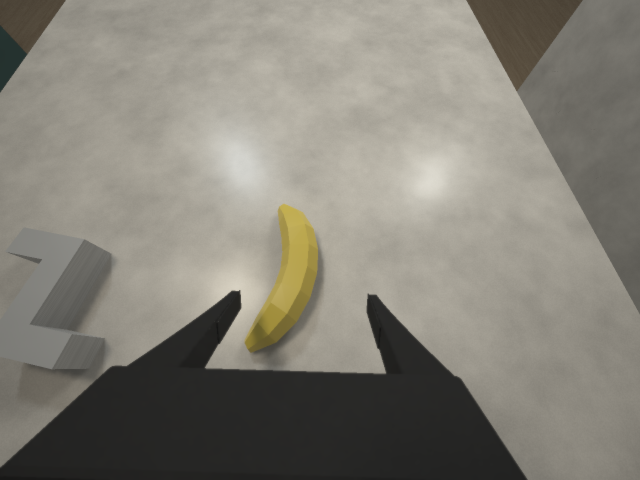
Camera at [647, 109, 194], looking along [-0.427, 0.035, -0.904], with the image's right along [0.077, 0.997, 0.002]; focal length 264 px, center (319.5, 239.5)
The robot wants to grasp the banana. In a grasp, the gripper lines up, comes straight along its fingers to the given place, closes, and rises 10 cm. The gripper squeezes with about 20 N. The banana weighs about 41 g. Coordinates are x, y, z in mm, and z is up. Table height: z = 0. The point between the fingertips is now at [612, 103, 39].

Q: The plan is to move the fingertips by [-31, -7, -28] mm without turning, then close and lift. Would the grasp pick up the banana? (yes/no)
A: yes
